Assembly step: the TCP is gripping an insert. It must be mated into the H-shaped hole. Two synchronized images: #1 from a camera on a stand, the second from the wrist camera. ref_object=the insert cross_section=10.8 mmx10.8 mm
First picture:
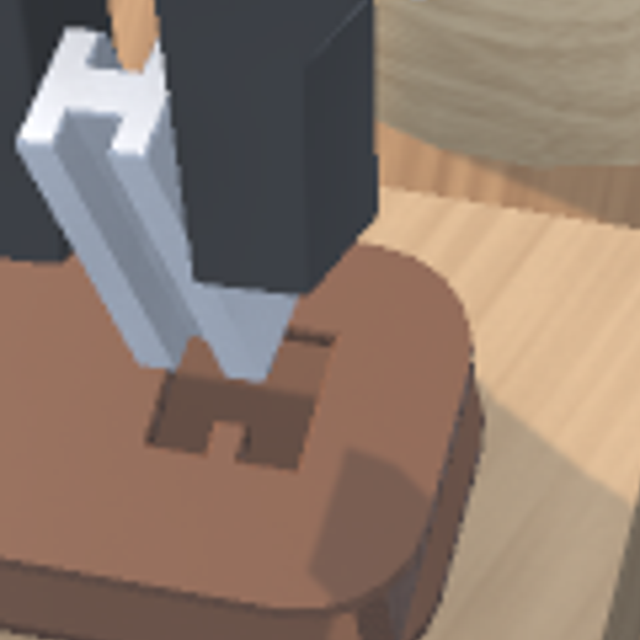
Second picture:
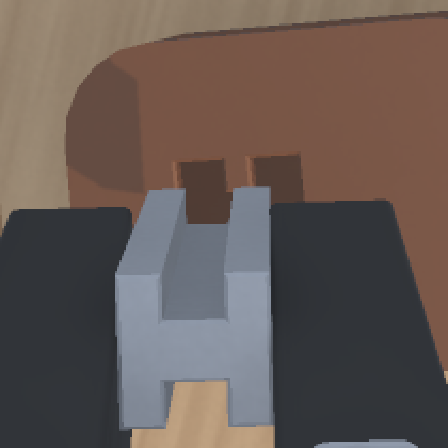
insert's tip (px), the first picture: x=225, y=318
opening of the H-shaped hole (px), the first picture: x=241, y=390
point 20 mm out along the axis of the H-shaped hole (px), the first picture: x=211, y=263
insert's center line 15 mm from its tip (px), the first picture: x=166, y=207
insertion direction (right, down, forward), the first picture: [0.04, 0.51, 0.86]
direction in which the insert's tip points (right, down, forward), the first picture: [0.23, 0.58, 0.78]
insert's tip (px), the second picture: x=211, y=247
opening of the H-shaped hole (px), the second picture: x=241, y=222
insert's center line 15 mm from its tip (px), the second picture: x=203, y=293
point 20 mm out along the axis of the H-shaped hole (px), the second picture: x=187, y=267
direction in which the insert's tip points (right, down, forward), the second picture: [0.01, -0.02, 1.00]
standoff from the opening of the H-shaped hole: 11 mm
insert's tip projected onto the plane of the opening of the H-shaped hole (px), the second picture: x=240, y=222
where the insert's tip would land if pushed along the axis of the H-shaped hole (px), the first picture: x=242, y=389
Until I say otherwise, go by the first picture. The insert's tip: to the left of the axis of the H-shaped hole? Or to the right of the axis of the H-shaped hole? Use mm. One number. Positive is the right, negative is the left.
0
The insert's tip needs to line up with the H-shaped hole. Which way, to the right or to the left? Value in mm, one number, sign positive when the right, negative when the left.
0
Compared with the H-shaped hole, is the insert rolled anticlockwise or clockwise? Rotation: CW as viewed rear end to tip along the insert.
clockwise
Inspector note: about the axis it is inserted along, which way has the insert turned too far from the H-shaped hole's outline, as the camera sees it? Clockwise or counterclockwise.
clockwise
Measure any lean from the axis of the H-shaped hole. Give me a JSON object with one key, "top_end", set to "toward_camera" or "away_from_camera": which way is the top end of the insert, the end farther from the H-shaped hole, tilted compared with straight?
{"top_end": "away_from_camera"}
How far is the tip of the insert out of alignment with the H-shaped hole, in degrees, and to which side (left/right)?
9 degrees, right
